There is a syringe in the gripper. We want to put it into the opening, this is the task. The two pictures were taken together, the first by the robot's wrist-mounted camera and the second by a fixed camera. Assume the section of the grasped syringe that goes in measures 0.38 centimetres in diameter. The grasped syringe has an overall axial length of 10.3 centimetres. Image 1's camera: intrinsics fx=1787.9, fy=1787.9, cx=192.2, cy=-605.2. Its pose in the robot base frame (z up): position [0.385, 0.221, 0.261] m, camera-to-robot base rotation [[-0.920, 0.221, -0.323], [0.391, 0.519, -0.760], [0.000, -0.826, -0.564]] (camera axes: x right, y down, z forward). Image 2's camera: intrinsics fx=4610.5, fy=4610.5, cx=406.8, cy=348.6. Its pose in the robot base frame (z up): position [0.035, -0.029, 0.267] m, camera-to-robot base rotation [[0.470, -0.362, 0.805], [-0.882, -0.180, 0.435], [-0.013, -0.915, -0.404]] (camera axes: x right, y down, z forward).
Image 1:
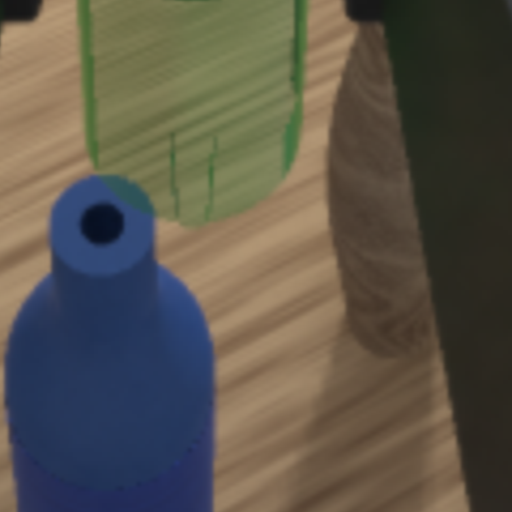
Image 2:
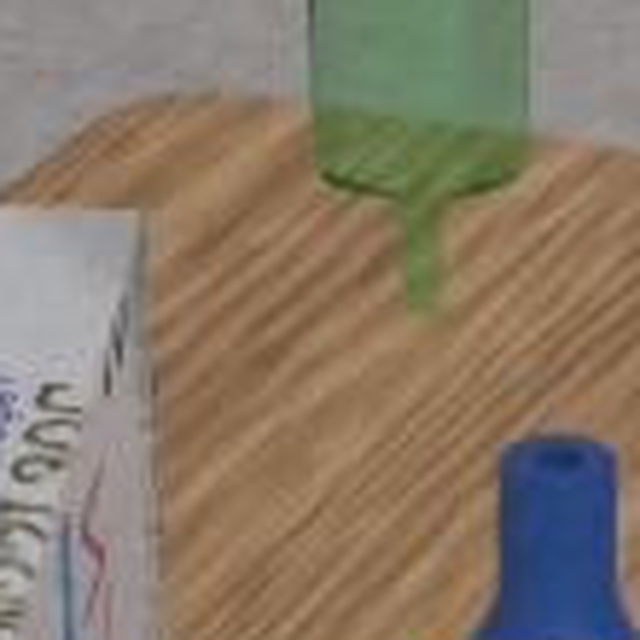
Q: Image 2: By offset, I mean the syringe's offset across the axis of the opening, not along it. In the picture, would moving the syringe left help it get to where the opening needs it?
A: No
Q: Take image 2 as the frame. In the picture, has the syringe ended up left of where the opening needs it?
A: Yes
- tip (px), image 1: (192, 212)
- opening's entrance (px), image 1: (102, 223)
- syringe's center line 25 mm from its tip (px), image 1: (192, 35)
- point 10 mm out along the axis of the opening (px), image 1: (99, 162)
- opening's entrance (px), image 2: (557, 459)
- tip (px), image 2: (422, 308)
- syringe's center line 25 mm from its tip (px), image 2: (418, 28)
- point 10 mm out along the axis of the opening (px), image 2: (557, 352)
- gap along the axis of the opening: 14.1 mm
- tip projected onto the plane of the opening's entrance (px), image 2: (423, 459)
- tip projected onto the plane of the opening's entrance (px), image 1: (192, 299)
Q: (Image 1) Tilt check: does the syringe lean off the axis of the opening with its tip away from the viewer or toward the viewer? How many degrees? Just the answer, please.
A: 0 degrees
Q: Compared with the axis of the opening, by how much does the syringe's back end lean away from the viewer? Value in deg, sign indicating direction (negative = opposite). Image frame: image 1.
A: 0
